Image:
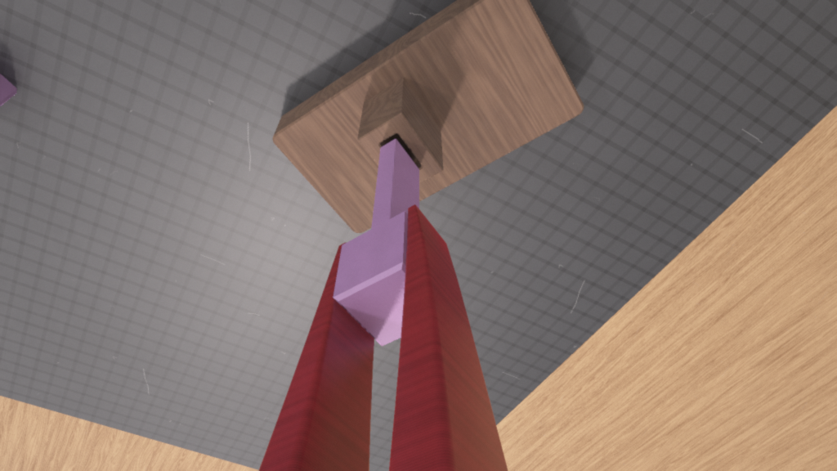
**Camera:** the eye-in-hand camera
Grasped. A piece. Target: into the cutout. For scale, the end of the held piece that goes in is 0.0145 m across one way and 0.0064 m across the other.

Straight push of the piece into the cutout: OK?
Yes. It's lined up and straight, so guide it straight in.
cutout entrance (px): (401, 155)
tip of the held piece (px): (400, 159)
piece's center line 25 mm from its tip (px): (397, 199)
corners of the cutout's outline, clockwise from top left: (379, 144), (397, 133), (422, 166), (404, 177)
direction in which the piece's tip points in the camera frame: [0.00, -0.61, 0.80]
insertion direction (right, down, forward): [0.00, -0.61, 0.79]
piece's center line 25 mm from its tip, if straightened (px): (398, 200)
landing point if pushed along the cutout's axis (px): (400, 156)
